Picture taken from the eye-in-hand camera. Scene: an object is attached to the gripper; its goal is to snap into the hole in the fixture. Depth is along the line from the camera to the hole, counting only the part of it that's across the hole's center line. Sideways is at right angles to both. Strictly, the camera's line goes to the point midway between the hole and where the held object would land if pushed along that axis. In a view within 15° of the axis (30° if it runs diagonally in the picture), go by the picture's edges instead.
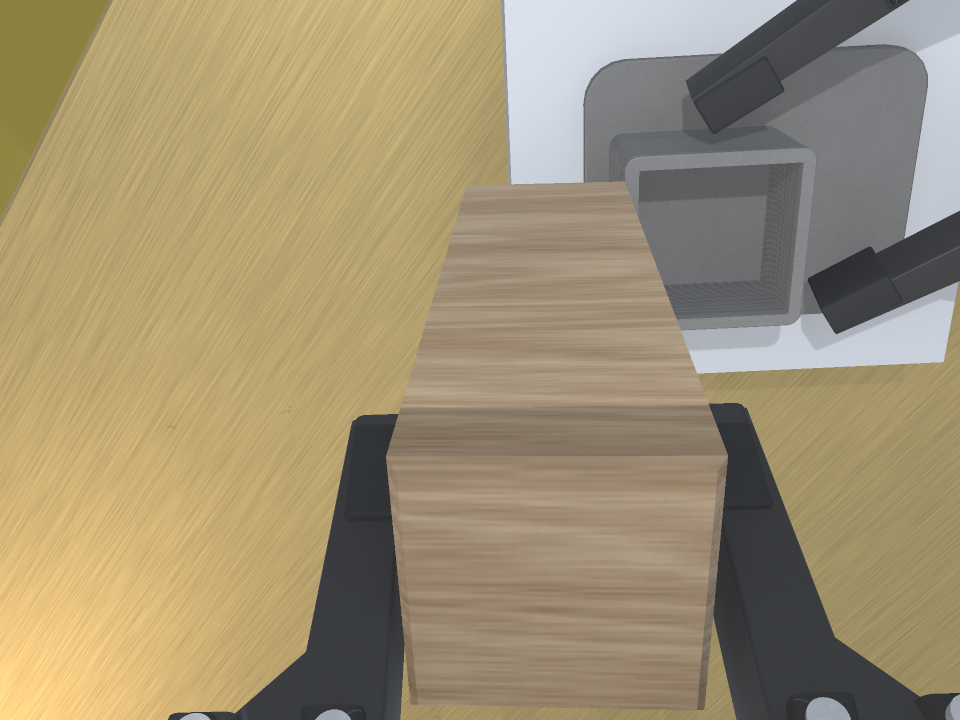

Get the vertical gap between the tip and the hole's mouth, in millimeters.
1.1 mm

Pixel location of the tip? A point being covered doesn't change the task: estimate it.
[545, 256]

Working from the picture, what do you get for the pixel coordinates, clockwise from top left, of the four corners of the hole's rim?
[639, 171], [803, 162], [788, 314], [635, 321]

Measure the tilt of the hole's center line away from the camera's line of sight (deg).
23°

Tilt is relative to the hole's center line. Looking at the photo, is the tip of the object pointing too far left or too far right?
It's pointing too far right.

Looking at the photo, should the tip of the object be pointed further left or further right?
It should be pointed further left.

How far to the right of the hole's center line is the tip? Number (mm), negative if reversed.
-37.8

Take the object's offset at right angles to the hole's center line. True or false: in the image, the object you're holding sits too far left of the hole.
True

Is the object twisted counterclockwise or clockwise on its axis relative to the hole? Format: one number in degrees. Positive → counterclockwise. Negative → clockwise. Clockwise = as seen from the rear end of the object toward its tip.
-1

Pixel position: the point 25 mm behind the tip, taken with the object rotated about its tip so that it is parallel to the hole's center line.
[553, 293]

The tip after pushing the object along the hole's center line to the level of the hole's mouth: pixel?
[545, 255]

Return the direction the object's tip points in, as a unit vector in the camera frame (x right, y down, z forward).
[0.06, -0.42, 0.91]

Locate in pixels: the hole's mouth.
[716, 245]
